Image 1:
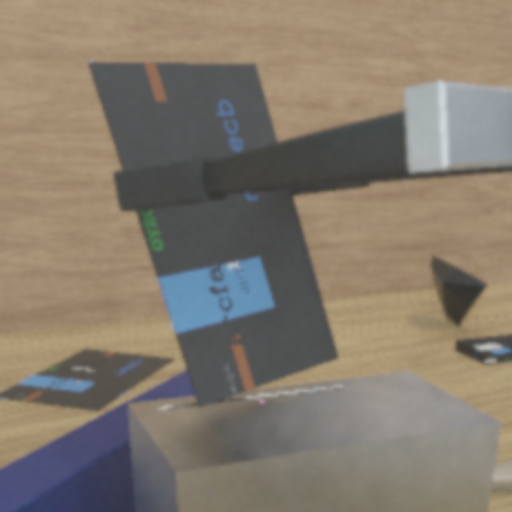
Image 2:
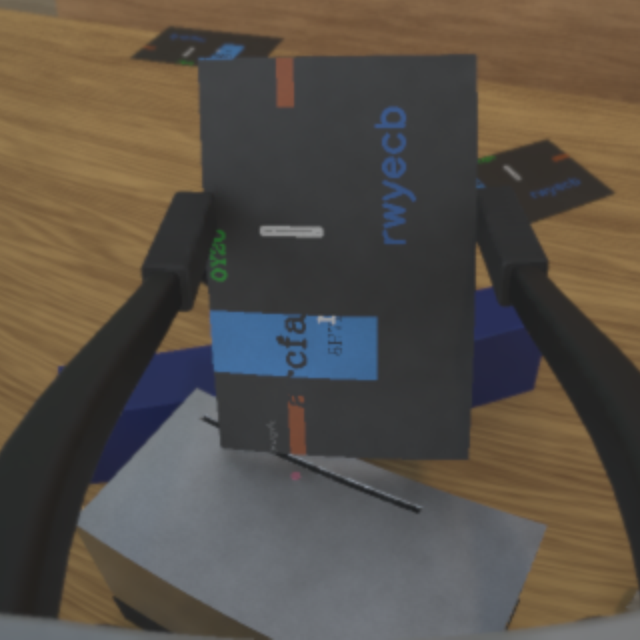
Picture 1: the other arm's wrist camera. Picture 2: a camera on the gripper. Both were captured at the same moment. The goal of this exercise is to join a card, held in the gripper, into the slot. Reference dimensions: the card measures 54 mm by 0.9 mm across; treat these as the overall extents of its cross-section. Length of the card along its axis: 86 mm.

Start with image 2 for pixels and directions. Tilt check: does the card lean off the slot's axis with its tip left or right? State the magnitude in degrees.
left, 1.2°
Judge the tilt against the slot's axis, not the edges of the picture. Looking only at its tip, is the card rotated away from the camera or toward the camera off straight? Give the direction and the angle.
Toward the camera, 22.8°
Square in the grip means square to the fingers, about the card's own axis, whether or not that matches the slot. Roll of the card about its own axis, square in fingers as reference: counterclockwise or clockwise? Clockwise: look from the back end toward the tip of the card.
clockwise
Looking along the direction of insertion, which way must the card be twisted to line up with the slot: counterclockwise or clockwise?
clockwise
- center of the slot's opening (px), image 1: (256, 397)
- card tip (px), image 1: (274, 381)
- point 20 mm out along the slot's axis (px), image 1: (256, 325)
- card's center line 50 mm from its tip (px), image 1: (220, 202)
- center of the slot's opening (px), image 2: (304, 464)
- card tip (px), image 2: (342, 456)
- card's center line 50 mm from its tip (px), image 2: (337, 239)
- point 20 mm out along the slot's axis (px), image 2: (299, 409)
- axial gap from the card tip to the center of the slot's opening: 0.0025 m
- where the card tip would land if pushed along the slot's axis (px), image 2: (342, 463)
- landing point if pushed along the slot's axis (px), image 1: (274, 389)
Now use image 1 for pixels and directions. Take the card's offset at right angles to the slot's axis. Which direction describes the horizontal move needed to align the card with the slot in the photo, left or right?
Left
